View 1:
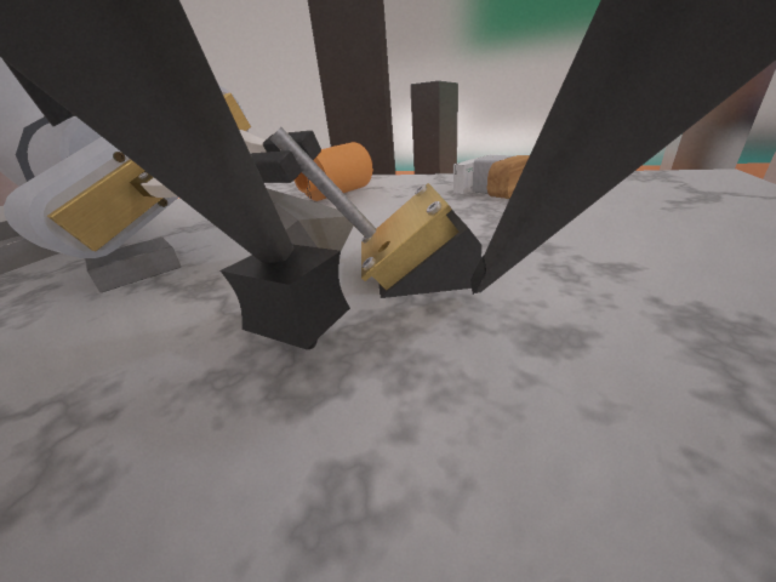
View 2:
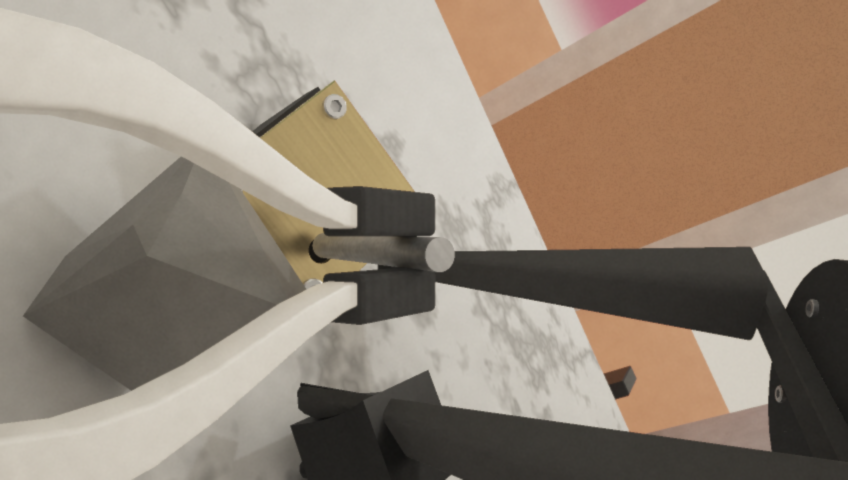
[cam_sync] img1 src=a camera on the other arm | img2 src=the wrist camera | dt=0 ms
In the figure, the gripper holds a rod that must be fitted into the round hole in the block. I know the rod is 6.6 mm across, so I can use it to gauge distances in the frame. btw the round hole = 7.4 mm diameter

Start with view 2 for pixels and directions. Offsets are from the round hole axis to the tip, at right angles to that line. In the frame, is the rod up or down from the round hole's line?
It's up from the line in the frame.
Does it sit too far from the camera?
No.
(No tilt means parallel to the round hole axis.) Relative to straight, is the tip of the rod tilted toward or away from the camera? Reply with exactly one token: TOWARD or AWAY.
TOWARD
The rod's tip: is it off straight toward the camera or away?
Toward, by 2°.
